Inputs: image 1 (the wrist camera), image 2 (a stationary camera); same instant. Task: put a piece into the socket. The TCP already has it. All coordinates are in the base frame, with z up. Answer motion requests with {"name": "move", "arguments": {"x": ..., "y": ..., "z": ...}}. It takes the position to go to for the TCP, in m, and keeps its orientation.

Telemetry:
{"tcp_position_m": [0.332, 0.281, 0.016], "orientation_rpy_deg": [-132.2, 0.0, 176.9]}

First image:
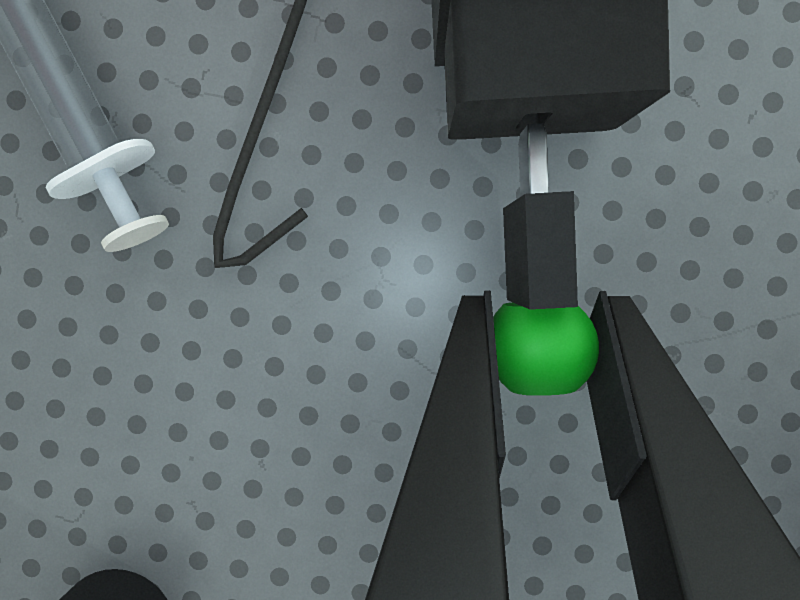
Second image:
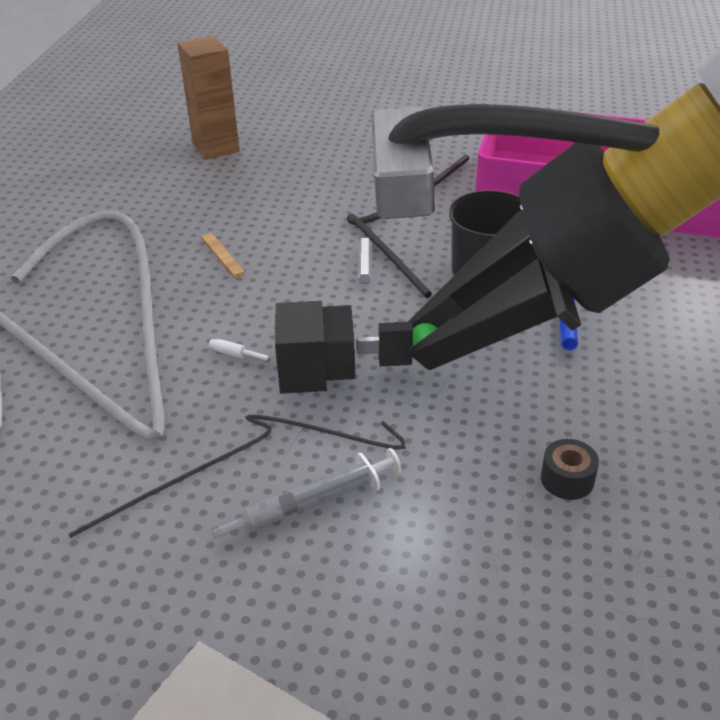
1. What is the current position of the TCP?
[0.332, 0.281, 0.016]
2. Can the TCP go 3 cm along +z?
{"name": "move", "arguments": {"x": 0.332, "y": 0.281, "z": 0.046}}
